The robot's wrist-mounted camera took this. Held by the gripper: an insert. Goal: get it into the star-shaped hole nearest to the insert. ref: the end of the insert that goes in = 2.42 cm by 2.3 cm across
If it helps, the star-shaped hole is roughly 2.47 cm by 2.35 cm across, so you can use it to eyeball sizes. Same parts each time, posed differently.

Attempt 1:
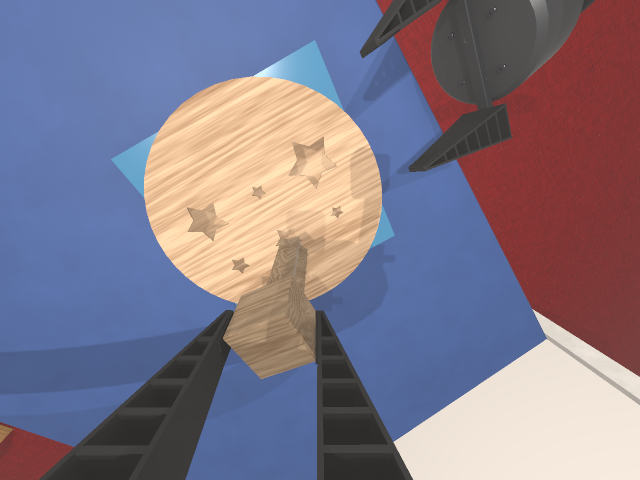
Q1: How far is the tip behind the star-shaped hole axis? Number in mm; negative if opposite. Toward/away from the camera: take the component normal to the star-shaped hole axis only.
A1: 1.8

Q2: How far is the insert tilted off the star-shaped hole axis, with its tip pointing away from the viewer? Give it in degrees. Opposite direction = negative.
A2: -5

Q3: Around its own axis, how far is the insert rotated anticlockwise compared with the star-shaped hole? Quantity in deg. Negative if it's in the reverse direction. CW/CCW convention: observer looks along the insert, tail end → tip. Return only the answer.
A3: -1

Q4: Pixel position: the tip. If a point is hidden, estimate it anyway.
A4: [292, 247]

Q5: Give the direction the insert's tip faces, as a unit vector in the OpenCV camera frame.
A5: [-0.01, -0.44, 0.90]

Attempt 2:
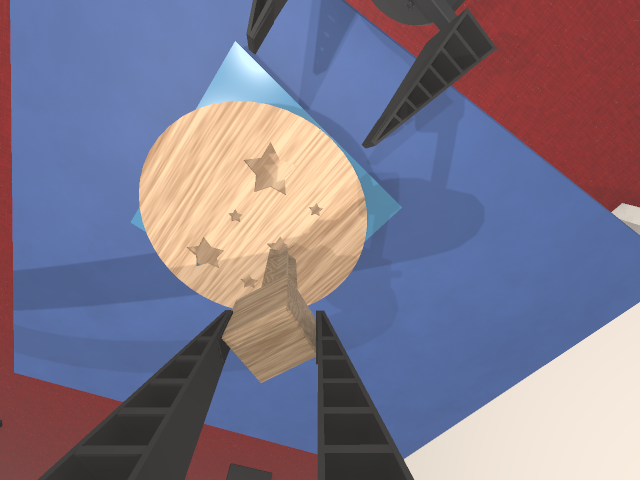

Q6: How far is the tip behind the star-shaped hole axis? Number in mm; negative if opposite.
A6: -1.7

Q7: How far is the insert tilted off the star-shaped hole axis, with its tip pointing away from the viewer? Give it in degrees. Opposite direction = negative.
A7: 8

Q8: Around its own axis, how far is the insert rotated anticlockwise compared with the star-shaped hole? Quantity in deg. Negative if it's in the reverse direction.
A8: -22

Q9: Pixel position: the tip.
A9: [281, 257]

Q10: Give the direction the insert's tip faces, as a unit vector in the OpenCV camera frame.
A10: [-0.12, -0.34, 0.93]

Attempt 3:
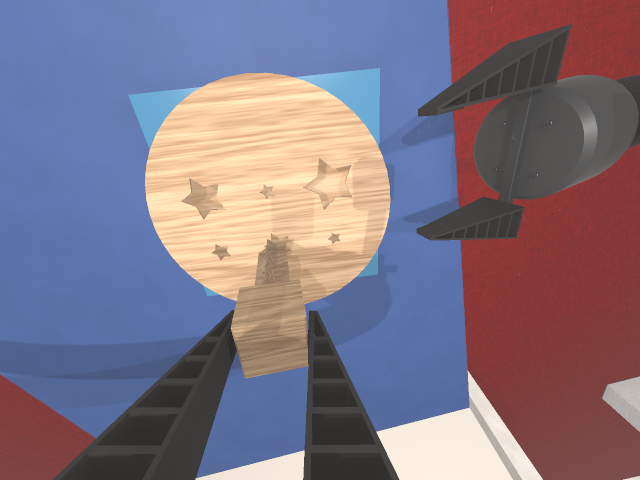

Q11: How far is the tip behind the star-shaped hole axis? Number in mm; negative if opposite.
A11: 0.9

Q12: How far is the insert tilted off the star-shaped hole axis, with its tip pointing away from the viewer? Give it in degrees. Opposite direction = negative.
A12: 3

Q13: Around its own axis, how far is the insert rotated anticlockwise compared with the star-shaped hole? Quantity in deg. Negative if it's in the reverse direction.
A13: -3

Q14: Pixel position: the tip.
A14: [274, 251]

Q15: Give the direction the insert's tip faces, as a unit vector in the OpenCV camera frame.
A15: [-0.18, -0.41, 0.90]

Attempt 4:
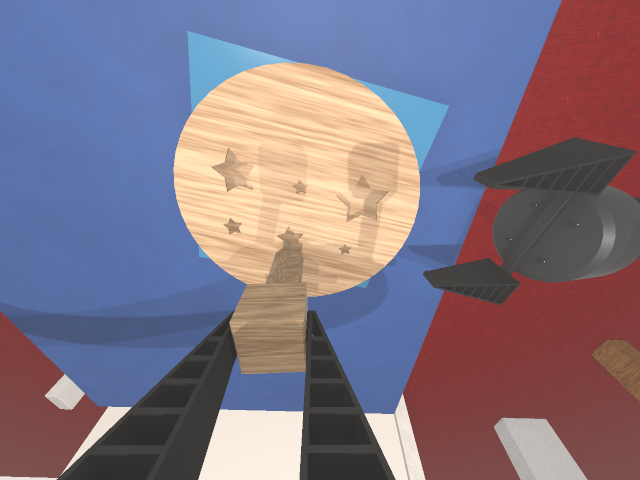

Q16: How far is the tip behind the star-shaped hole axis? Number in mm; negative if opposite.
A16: 4.3

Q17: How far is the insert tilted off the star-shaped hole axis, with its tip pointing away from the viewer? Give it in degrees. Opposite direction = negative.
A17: 8

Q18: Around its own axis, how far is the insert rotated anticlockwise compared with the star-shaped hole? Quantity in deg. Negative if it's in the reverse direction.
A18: 15

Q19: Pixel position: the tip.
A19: [291, 251]

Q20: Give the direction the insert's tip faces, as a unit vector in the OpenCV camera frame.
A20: [-0.02, -0.40, 0.91]

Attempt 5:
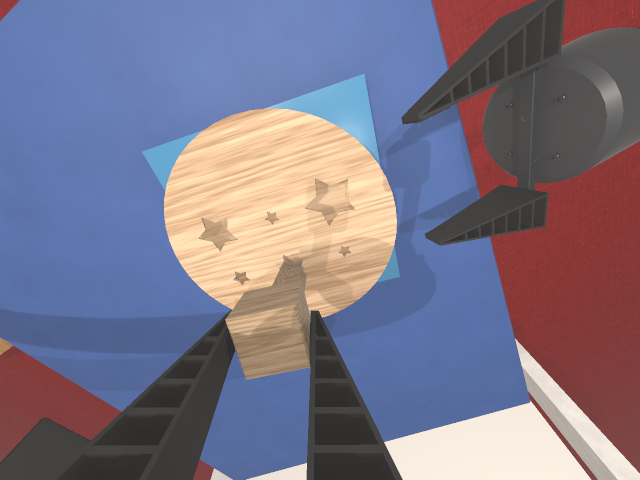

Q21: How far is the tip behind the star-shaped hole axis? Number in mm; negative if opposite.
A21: -2.7

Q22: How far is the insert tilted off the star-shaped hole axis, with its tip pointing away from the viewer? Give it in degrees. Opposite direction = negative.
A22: 14

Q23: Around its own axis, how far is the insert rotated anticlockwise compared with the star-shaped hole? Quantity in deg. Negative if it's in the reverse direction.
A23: -4

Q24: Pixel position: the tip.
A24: [293, 269]

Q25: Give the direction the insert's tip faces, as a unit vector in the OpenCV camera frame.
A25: [0.00, -0.22, 0.98]

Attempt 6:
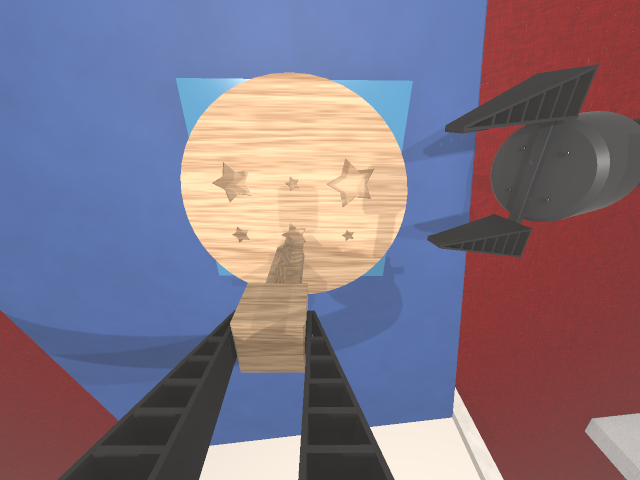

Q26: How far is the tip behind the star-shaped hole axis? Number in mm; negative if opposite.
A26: 0.0

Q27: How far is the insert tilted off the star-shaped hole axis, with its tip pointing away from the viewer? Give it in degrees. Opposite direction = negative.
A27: 0

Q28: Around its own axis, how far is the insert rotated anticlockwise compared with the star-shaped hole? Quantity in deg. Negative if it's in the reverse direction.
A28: 0

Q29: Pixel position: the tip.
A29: [292, 247]

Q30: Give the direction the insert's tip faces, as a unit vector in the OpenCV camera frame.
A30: [-0.01, -0.44, 0.90]

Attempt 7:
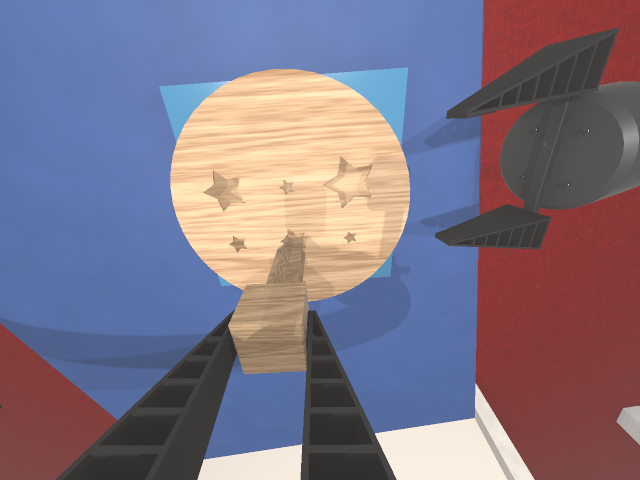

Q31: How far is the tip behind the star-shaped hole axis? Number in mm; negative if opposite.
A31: 0.0

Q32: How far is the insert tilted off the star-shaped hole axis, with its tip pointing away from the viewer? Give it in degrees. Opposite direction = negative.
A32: 0

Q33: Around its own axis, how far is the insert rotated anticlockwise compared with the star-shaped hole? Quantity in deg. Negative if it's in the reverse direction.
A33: 0

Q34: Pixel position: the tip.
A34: [292, 247]

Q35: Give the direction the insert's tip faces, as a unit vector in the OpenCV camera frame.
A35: [-0.01, -0.44, 0.90]

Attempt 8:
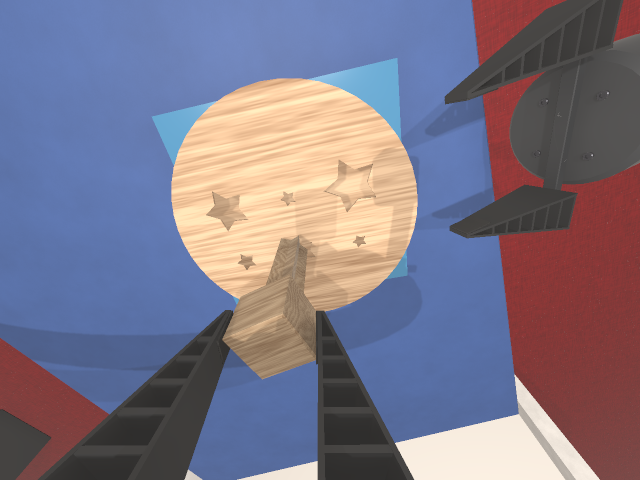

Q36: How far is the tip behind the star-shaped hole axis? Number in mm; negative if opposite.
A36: -4.3

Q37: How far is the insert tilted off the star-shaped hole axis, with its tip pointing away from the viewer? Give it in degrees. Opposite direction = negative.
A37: -1

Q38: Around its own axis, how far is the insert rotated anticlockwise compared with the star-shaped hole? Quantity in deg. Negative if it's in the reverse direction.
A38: 16

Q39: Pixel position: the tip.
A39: [292, 247]

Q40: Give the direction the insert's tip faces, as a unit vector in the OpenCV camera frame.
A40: [-0.01, -0.44, 0.90]
